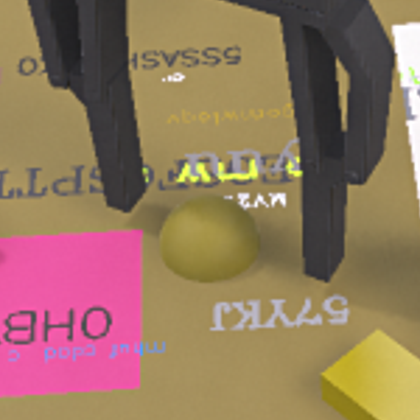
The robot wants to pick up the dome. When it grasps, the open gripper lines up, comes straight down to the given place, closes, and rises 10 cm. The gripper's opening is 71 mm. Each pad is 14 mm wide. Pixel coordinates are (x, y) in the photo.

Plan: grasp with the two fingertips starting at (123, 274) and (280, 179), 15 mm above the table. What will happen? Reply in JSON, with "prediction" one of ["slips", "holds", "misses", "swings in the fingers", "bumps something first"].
{"prediction": "slips"}
